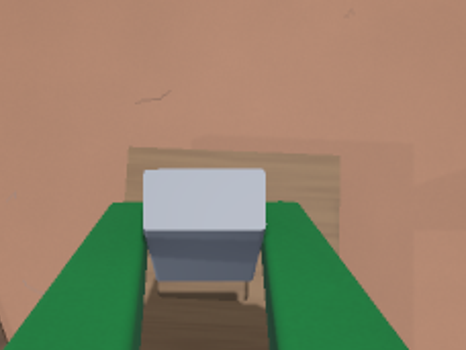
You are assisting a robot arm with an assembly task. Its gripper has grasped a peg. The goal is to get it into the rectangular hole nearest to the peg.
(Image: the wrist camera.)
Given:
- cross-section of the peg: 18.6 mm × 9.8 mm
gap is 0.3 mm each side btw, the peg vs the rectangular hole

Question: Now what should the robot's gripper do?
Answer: Roll the peg 3° clockwise, as seen from its top. Then guide it straight in.
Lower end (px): (204, 256)
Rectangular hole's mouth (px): (203, 275)
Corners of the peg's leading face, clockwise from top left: (156, 232), (252, 232), (253, 281), (156, 281)
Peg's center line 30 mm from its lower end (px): (204, 208)
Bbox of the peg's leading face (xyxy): [156, 232, 253, 281]
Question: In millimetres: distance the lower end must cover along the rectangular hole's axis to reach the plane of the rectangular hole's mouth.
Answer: Unclear from nearly end-on: probably 8 to 26 mm. A side view would settle it.
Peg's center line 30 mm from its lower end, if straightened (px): (204, 214)
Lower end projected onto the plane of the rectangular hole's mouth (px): (204, 276)
